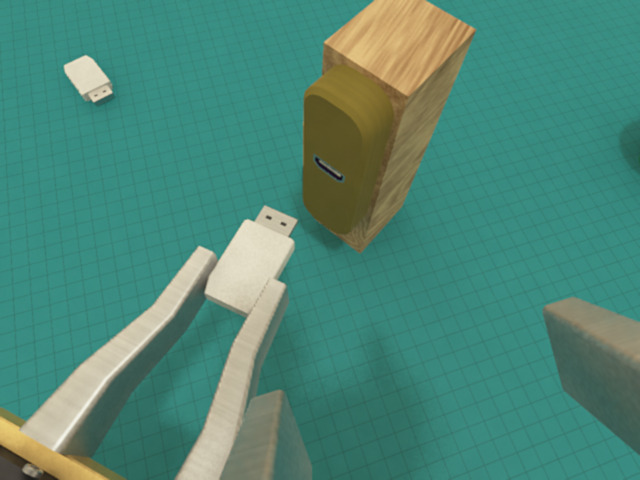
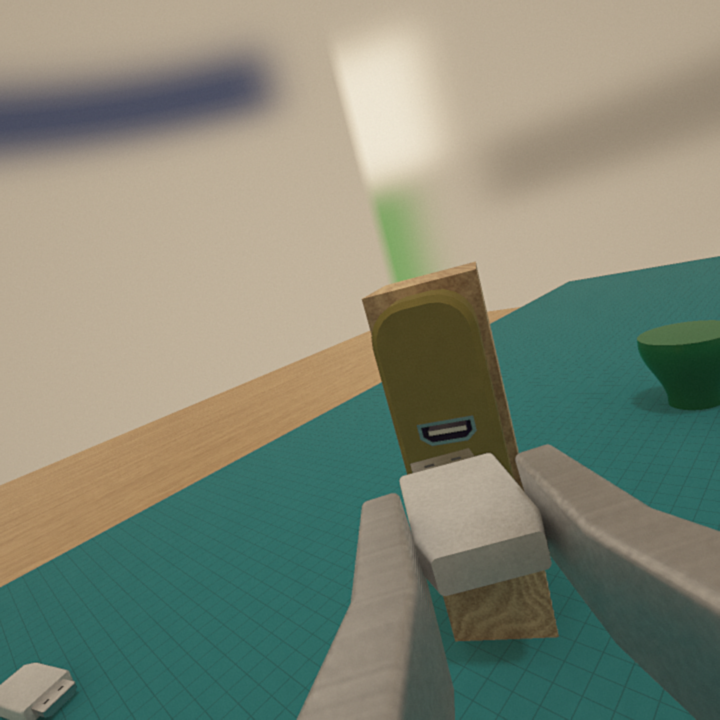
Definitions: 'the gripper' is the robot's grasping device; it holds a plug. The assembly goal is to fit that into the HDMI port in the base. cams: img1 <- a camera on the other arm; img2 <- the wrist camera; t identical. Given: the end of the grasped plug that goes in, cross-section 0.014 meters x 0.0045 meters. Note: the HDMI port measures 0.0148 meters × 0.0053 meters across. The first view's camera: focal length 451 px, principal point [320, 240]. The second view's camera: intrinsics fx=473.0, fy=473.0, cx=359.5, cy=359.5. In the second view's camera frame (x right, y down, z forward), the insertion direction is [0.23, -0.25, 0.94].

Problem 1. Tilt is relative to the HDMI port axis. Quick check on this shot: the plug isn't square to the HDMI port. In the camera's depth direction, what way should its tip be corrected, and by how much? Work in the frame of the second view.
Toward the camera, 8°
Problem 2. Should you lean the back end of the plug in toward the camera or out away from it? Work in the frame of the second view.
away
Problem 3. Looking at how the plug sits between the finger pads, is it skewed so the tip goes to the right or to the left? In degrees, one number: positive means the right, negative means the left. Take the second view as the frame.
0
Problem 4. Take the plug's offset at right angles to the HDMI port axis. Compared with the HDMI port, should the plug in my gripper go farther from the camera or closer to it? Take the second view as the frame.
It should go farther from the camera.
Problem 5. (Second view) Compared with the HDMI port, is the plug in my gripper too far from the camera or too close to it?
It's too close to the camera.
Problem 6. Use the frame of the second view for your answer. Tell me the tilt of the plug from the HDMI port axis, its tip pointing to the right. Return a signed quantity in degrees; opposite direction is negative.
-13
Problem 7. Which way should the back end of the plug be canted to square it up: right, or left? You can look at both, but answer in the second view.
It should be canted left.
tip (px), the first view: [281, 215]
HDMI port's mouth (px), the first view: [328, 169]
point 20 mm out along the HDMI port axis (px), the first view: [296, 201]
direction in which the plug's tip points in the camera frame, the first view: [0.42, -0.79, 0.44]
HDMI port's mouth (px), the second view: [447, 431]
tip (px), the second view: [441, 464]
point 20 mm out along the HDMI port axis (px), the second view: [442, 462]
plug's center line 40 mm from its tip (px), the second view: [490, 561]
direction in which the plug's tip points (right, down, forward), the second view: [-0.01, -0.14, 0.99]
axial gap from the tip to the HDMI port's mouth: 30.4 mm
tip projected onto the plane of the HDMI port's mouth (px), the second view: [448, 417]
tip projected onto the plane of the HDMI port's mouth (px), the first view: [331, 165]
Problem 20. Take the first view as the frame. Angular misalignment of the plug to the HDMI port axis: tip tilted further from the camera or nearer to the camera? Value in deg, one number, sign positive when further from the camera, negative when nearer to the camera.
8
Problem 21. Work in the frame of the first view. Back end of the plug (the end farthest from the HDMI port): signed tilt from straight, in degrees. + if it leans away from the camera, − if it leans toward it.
-8°
